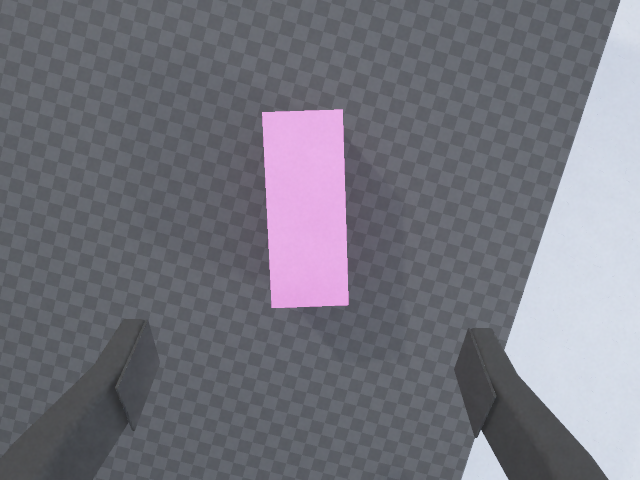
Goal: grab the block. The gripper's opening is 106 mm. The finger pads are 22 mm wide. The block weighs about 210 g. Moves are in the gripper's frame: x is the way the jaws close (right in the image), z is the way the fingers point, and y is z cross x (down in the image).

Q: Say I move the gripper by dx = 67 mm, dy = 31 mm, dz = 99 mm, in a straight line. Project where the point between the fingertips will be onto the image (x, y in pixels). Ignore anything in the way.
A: [427, 249]

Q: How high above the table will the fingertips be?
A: 35 mm

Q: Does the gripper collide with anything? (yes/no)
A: yes
